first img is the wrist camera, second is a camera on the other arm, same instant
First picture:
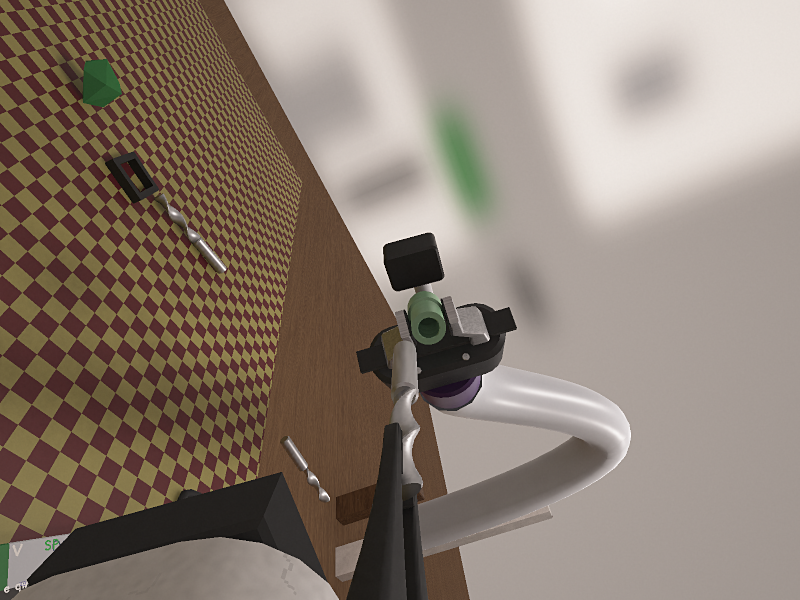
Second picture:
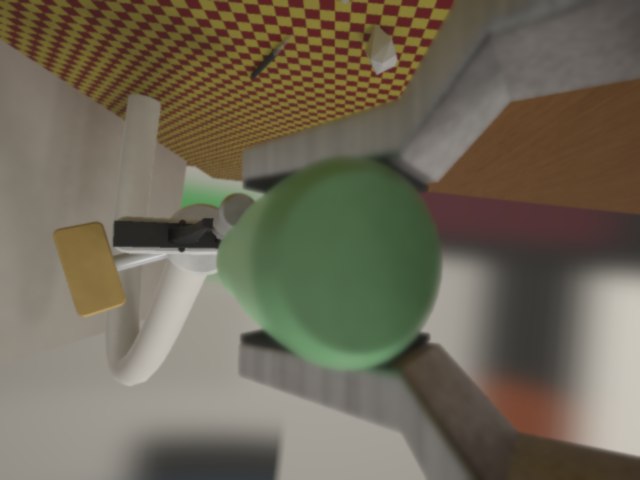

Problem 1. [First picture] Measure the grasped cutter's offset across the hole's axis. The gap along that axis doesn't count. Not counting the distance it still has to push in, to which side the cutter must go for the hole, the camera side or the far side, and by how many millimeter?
To the camera side, 1.7 mm.
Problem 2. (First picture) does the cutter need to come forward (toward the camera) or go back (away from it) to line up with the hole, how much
forward, 1.7 mm
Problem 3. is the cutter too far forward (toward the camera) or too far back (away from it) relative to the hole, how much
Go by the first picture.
too far back, 1.7 mm
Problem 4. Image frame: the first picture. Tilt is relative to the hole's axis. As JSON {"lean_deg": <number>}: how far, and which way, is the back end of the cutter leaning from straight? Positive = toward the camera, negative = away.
{"lean_deg": -4}
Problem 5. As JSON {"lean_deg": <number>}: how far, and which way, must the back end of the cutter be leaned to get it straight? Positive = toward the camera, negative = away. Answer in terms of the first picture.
{"lean_deg": 4}
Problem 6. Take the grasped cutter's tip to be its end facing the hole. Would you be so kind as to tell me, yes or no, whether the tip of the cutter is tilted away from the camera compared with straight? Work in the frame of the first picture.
No
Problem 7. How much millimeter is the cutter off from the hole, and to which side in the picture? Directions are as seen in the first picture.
13.6 mm to the left
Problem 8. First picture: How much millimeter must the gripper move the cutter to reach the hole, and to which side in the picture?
13.6 mm to the right
